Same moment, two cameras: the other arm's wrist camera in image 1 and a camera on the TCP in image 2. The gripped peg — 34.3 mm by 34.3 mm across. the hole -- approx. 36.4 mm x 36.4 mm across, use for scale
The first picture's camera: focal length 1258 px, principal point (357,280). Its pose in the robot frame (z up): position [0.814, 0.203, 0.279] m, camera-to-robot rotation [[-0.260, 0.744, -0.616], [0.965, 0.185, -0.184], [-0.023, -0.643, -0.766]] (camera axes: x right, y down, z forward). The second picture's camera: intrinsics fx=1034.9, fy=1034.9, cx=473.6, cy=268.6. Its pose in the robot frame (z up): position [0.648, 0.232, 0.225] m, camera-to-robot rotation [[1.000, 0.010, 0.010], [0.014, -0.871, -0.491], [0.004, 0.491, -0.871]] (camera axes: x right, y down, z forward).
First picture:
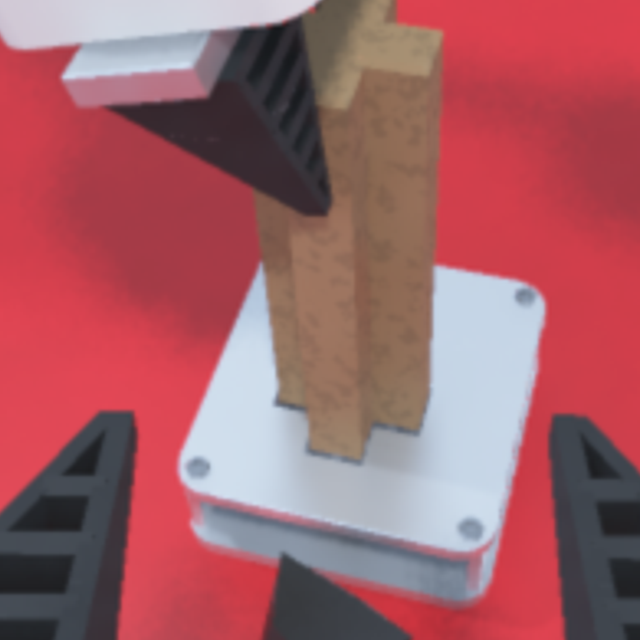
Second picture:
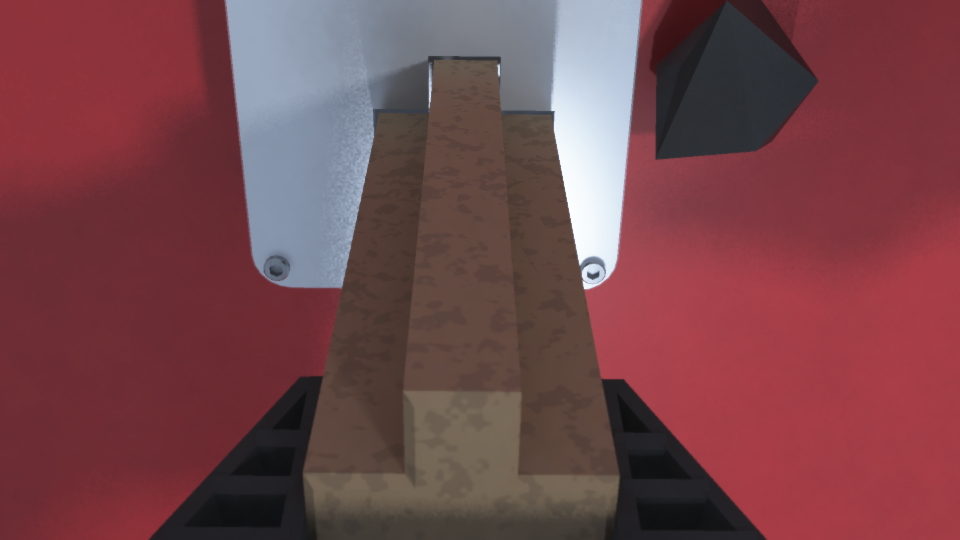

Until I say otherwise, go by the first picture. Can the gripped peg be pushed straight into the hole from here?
Yes. It's lined up and straight, so slide it straight in.
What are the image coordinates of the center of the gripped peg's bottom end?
(355,398)
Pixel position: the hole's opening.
(352,397)
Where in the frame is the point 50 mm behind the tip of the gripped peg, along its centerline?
(349,262)
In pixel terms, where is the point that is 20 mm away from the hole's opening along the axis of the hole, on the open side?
(350,347)
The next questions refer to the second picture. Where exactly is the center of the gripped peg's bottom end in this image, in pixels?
(464,140)
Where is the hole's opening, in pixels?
(463,143)
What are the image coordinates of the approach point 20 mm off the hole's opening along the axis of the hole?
(463,184)
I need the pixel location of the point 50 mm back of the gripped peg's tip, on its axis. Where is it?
(463,259)
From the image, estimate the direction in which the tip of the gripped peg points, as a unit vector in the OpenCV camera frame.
[0.00, -0.49, 0.87]
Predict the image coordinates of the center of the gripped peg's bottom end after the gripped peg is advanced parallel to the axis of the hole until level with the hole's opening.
(464,139)
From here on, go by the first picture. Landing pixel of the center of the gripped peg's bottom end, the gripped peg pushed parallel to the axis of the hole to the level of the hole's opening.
(355,398)
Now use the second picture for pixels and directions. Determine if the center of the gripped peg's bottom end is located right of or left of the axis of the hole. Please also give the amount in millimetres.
right, 0.2 mm
